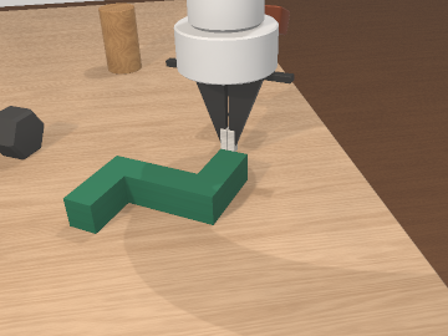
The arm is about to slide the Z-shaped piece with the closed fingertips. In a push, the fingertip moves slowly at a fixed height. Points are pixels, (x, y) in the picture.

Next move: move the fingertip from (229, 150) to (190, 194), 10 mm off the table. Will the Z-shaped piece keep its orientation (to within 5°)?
No.
